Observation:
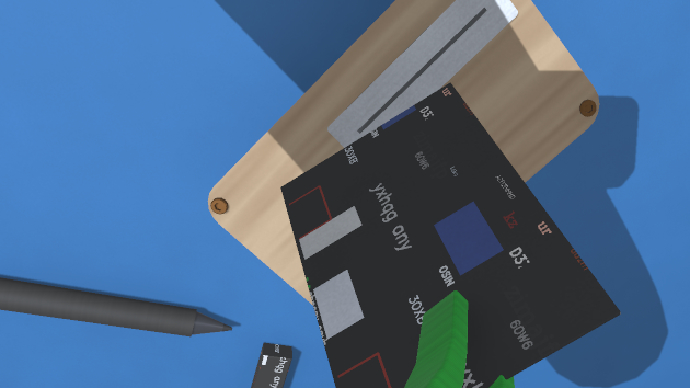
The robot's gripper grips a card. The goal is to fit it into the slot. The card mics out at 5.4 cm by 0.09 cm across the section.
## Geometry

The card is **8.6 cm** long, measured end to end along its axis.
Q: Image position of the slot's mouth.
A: (419, 72)
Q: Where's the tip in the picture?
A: (365, 136)
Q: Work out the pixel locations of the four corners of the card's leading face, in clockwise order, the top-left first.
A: (284, 184), (445, 84), (447, 87), (286, 186)
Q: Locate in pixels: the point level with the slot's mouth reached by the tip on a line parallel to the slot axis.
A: (374, 119)
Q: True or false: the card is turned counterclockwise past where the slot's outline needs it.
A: False
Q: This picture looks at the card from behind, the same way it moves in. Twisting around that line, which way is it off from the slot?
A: Clockwise.
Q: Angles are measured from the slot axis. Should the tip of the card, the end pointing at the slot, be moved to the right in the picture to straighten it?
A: Yes
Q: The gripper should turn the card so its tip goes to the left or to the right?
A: So the tip goes to the right.
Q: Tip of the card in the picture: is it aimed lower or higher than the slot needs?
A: higher
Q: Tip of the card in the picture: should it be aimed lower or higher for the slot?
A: lower
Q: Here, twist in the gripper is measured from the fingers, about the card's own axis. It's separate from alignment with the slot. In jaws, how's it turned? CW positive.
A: +14°
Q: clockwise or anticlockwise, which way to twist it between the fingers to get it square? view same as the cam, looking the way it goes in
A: anticlockwise
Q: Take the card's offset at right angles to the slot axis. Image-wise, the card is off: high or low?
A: Low
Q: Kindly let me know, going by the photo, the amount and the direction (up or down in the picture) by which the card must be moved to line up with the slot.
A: Up, 13.9 mm
